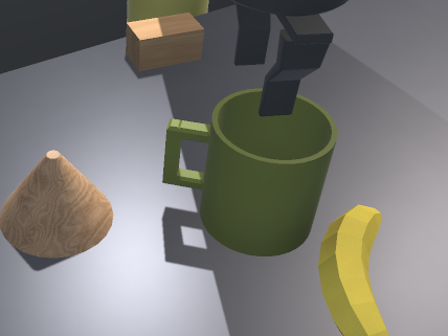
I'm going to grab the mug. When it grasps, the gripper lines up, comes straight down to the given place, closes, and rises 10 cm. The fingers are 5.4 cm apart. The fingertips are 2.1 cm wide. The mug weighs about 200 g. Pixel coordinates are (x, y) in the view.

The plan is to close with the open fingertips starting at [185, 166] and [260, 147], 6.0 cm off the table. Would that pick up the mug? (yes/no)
yes
